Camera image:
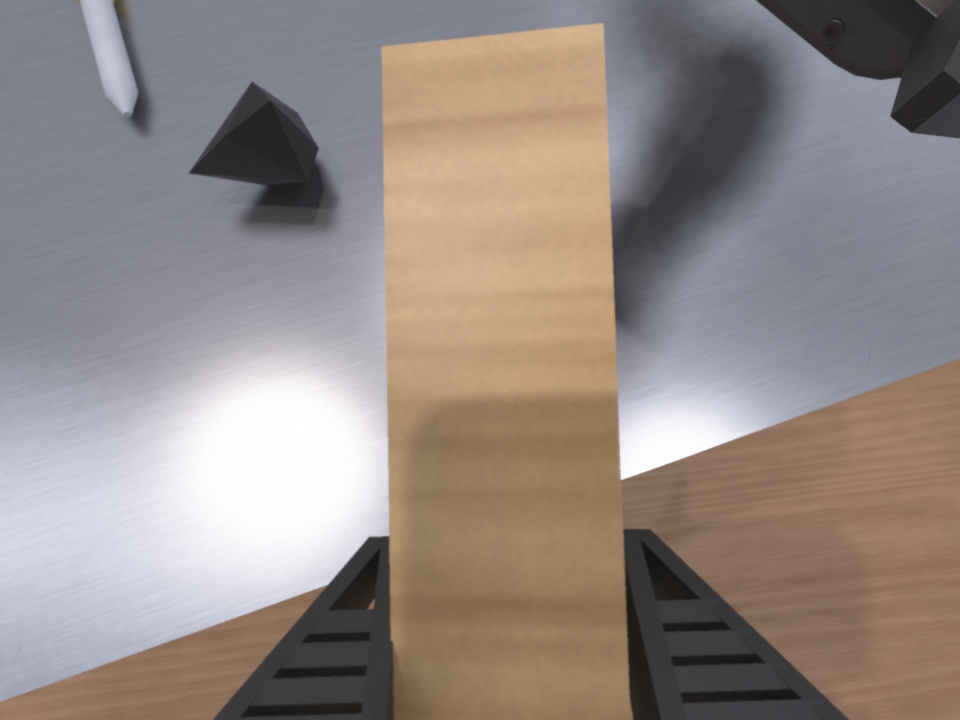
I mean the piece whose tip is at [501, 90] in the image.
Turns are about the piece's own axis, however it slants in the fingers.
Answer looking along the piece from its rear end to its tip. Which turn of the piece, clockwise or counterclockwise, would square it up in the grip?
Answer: clockwise
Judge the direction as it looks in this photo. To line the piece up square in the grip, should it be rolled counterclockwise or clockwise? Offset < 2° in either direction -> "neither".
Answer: clockwise
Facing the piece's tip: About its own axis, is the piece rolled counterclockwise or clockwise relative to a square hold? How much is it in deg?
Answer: clockwise, 8.6°
